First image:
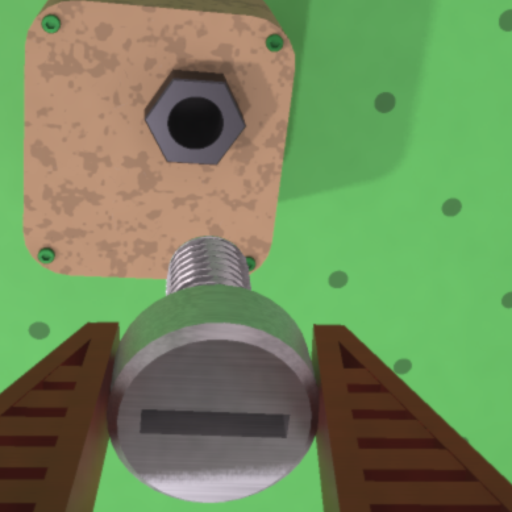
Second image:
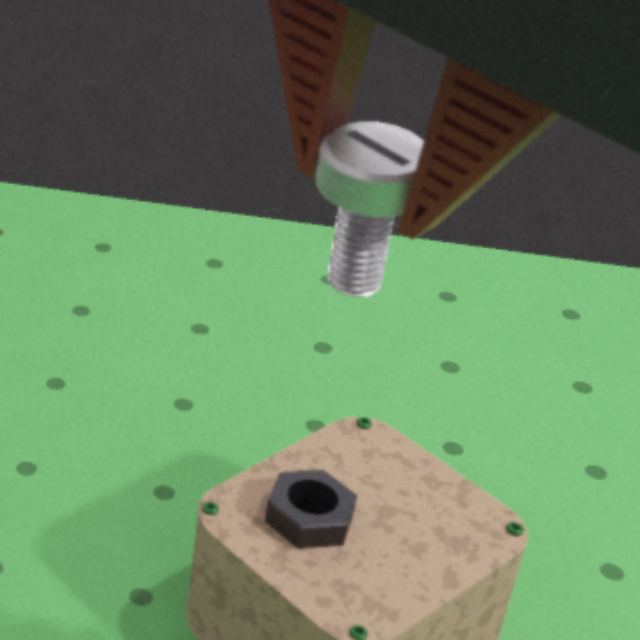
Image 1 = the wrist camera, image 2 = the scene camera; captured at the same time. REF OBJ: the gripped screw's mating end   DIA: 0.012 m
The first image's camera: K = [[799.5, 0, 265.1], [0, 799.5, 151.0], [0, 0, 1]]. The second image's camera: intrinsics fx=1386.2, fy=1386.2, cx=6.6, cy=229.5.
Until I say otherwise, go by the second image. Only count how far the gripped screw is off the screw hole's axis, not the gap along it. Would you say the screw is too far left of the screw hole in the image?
No

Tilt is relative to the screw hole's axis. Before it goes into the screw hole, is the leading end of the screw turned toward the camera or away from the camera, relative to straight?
away

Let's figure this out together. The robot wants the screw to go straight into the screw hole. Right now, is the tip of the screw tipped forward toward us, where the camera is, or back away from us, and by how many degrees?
Back away from us, 3 degrees.

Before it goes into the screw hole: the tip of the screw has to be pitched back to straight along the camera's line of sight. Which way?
Toward the lens
